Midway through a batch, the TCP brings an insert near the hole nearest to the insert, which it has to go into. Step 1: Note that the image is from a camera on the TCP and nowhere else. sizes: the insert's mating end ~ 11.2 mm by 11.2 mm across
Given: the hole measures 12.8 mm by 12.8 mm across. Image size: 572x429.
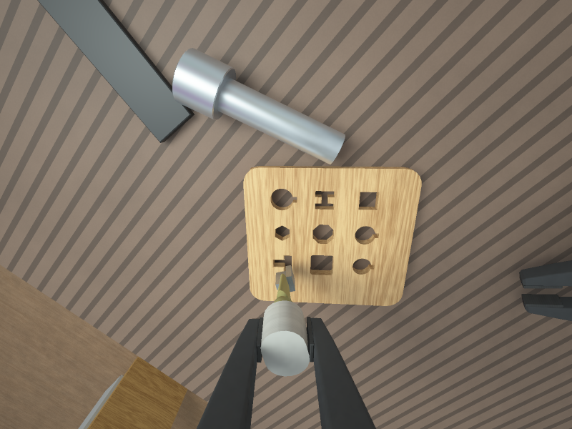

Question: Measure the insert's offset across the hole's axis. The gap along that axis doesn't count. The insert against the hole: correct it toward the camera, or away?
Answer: toward the camera

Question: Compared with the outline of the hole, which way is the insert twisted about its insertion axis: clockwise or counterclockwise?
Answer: It's twisted counterclockwise.

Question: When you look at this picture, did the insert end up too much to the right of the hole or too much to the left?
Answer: right

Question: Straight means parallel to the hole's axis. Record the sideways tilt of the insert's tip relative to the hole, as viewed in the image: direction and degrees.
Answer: Left, 5°

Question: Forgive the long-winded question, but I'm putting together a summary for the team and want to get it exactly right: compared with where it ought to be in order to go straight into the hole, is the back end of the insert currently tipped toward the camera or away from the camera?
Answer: Toward

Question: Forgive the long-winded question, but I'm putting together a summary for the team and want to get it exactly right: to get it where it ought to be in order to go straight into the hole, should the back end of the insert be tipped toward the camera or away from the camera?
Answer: Away
